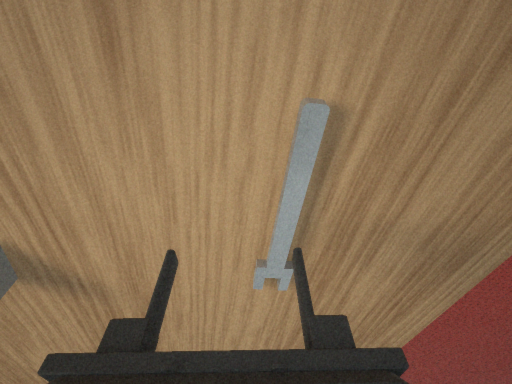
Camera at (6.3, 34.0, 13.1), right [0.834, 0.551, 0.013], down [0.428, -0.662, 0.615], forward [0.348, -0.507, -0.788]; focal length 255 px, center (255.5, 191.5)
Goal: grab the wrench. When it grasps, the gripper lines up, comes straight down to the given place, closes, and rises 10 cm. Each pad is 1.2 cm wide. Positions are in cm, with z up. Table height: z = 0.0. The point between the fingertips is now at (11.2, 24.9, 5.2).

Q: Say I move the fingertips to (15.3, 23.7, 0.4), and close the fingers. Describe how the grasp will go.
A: It's held firmly, and lifts cleanly.

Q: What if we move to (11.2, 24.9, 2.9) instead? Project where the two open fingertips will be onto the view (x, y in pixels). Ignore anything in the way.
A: (186, 224) and (286, 223)

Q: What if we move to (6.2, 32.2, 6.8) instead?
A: (82, 72) and (329, 70)

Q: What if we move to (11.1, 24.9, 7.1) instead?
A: (165, 293) and (297, 291)
